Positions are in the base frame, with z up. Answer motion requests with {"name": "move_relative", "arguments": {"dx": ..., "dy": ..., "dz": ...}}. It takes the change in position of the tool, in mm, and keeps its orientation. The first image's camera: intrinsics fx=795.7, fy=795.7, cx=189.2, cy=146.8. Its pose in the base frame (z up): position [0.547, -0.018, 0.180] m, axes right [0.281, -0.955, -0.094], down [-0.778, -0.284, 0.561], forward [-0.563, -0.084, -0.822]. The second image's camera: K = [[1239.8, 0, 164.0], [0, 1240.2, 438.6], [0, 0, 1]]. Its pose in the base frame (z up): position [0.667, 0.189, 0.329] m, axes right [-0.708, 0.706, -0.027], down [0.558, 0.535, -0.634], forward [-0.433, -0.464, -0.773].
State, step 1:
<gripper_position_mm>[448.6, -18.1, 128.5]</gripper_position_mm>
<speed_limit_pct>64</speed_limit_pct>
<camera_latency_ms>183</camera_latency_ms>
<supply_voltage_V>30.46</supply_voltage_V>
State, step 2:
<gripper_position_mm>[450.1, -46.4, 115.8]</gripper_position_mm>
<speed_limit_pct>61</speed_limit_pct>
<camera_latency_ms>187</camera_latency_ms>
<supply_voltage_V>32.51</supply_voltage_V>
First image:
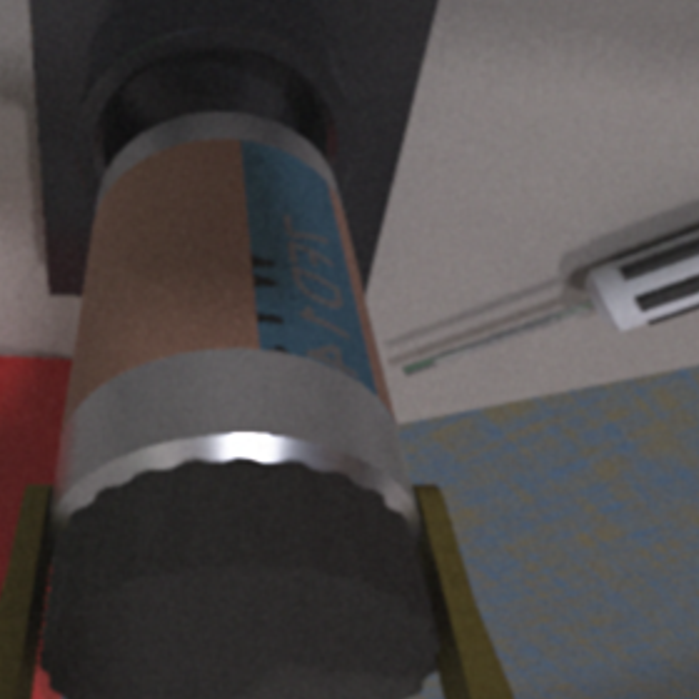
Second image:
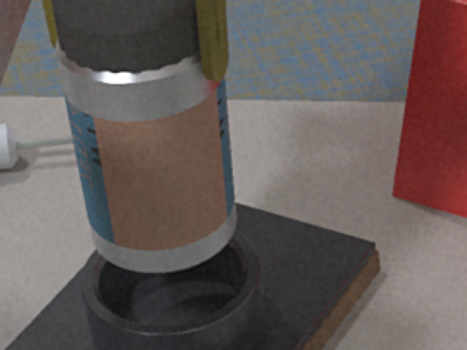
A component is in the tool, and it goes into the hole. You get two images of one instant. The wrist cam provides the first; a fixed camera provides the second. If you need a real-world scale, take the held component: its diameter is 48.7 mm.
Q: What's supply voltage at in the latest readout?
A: 32.51 V
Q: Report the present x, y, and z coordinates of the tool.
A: [450.1, -46.4, 115.8]
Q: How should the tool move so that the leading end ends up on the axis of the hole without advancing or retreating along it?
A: {"name": "move_relative", "arguments": {"dx": 0.0, "dy": 0.0, "dz": 0.0}}
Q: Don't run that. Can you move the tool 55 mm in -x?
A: {"name": "move_relative", "arguments": {"dx": -55.0, "dy": 0.0, "dz": 0.0}}
